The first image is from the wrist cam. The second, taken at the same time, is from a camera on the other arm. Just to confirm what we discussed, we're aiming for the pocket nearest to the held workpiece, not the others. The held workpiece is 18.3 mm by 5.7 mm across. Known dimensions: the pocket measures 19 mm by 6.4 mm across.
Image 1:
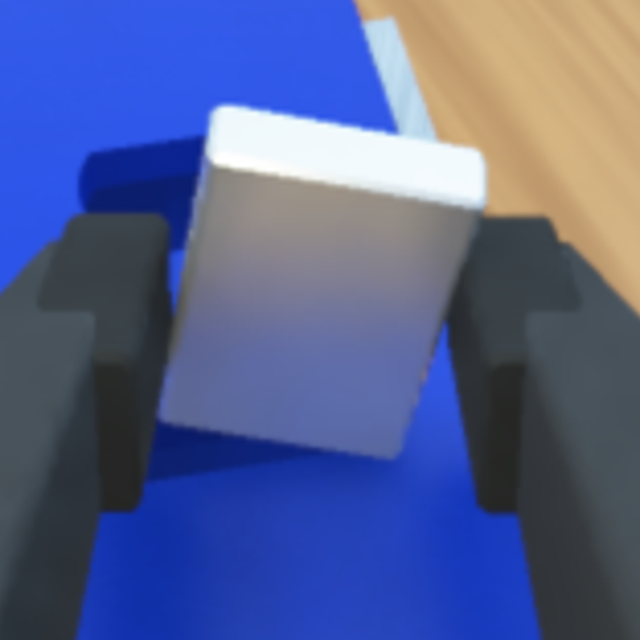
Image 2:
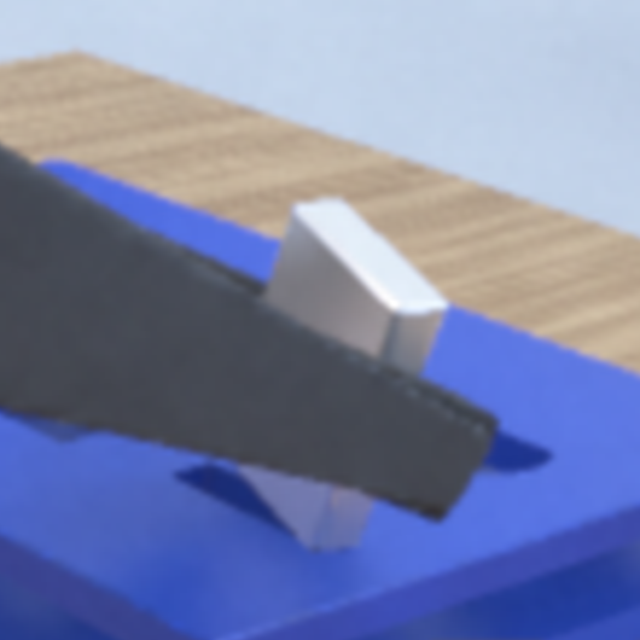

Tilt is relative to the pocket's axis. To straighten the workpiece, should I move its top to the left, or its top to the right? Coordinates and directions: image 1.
Top to the left
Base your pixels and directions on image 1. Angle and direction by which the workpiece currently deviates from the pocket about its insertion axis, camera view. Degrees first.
13° clockwise
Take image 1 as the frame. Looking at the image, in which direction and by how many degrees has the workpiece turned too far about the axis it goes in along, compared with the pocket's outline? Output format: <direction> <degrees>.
clockwise 13
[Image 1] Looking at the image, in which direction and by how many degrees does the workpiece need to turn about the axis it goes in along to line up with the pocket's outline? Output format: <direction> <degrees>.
counterclockwise 13
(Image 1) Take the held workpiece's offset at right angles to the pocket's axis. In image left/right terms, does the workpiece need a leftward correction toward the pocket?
Yes
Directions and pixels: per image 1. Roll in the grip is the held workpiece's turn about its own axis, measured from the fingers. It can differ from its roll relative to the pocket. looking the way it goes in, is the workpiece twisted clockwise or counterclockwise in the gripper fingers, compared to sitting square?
clockwise
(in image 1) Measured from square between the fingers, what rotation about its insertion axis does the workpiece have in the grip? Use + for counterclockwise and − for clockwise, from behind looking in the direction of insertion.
-3°
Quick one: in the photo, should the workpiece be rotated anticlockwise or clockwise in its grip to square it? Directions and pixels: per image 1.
It should be rotated anticlockwise in its grip.
